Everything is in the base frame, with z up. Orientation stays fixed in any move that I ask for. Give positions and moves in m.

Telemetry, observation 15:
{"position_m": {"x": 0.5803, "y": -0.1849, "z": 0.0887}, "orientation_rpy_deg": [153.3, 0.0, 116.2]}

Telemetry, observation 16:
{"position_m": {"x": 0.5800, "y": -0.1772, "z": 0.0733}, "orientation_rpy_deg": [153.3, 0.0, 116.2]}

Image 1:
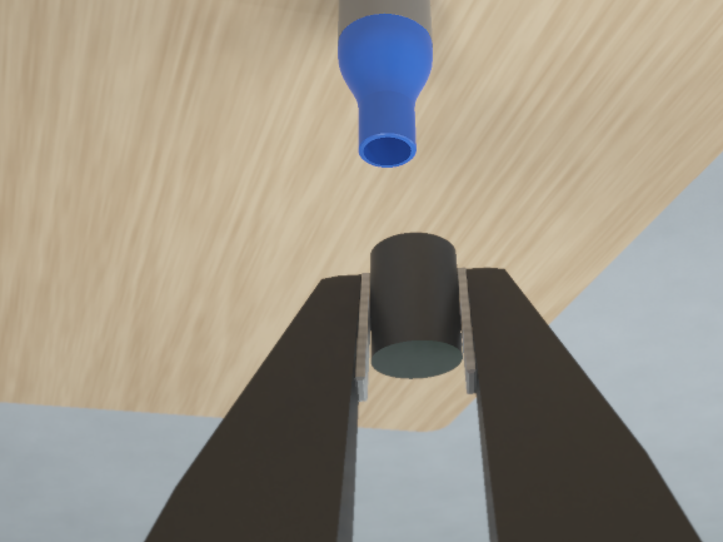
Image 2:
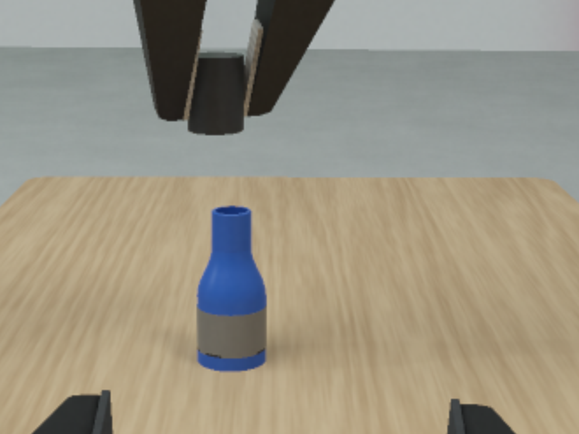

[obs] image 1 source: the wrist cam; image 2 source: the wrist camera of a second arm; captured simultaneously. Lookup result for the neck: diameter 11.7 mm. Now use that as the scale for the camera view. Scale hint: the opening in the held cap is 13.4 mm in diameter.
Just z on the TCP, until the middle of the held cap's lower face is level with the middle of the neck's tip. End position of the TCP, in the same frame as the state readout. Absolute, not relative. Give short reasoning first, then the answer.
Now at {"x": 0.5800, "y": -0.1772, "z": 0.0733}
Move by {"x": 0.0000, "y": 0.0000, "z": -0.0238}
x: 0.5800 + 0.0000 = 0.5800
y: -0.1772 + 0.0000 = -0.1772
z: 0.0733 - 0.0238 = 0.0495
Answer: {"x": 0.5800, "y": -0.1772, "z": 0.0495}
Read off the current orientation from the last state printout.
[153.3, 0.0, 116.2]
